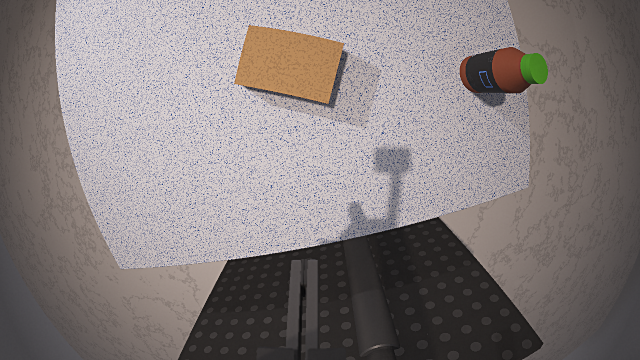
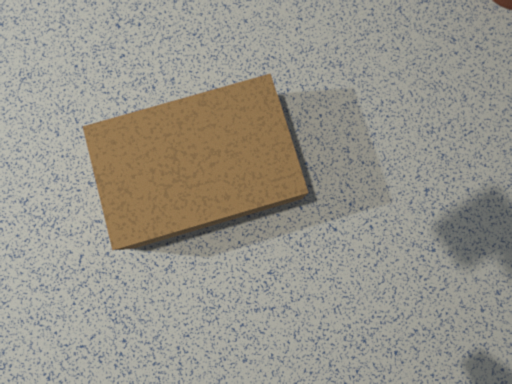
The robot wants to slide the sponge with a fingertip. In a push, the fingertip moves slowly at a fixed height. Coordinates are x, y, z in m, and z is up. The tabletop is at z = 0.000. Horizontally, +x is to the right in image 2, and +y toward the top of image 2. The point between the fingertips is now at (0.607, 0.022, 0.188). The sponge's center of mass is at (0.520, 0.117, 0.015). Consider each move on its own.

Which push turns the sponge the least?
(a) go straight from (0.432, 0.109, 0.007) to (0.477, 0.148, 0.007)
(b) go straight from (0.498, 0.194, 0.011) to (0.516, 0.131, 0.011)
(b)

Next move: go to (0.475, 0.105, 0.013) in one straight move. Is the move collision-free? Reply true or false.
false

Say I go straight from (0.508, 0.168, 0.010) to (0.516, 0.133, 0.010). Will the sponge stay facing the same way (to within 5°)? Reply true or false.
true

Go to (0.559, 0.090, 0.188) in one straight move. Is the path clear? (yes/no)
yes

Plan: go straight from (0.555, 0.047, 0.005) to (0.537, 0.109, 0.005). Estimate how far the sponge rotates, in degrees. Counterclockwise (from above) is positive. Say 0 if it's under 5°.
17

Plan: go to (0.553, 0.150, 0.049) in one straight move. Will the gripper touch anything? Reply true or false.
false

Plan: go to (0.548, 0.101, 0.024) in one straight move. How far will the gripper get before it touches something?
About 0.183 m

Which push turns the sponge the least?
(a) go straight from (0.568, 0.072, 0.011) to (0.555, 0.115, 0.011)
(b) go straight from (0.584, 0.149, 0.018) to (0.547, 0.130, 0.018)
(b)

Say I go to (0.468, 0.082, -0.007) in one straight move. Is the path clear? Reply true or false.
false
